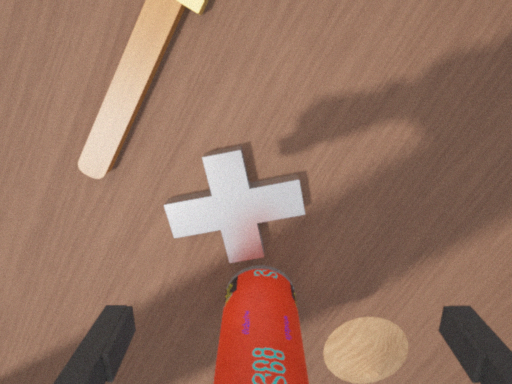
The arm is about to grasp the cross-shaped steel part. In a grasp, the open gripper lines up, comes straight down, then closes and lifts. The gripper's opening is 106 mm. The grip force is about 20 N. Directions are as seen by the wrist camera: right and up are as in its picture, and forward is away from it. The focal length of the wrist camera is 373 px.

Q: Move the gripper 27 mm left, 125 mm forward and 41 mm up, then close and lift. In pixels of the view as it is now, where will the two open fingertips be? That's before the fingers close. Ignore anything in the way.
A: [154, 196] and [309, 196]

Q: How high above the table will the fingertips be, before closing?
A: 4 mm

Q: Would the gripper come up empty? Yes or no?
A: No

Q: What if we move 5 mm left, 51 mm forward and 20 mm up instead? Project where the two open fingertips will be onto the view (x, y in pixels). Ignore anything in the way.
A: [157, 241] and [377, 241]

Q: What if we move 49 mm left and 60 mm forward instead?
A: [77, 277] and [285, 277]

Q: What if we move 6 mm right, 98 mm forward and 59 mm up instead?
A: [196, 166] and [370, 165]
